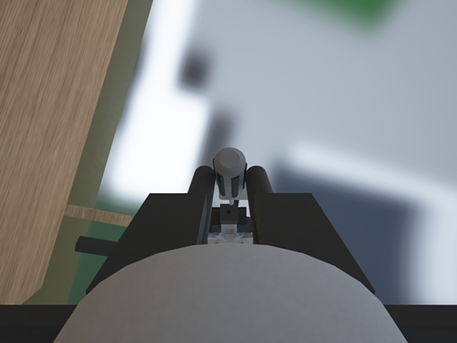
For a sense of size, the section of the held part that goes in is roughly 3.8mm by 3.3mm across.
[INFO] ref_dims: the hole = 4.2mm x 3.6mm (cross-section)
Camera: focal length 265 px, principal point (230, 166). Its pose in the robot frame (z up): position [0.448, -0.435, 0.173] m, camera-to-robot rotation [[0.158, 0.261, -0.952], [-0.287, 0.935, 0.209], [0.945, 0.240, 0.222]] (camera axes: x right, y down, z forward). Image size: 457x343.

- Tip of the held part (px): (231, 203)
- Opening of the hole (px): (228, 211)
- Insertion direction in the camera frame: [0.00, 0.36, 0.93]
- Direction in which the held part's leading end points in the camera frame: [0.01, 0.39, 0.92]

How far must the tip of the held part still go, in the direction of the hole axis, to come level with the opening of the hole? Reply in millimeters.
Hard to tell from nearly end-on: about 19 to 44 mm. A look from the side would settle it.
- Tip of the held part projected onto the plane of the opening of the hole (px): (231, 211)
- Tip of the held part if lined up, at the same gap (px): (228, 203)

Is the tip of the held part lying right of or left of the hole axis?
Right

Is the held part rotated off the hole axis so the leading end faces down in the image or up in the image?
Down

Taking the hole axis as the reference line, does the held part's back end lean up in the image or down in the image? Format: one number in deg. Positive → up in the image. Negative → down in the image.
2

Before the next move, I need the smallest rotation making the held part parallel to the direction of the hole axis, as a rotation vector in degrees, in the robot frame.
[0, -1, 2]

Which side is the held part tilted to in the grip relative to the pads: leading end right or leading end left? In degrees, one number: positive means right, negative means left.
1

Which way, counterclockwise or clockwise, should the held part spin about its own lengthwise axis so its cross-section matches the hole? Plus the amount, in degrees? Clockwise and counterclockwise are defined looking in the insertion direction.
Hard to tell from this view: somewhere between 15° clockwise and 39° counterclockwise. A closer look or another angle would help.
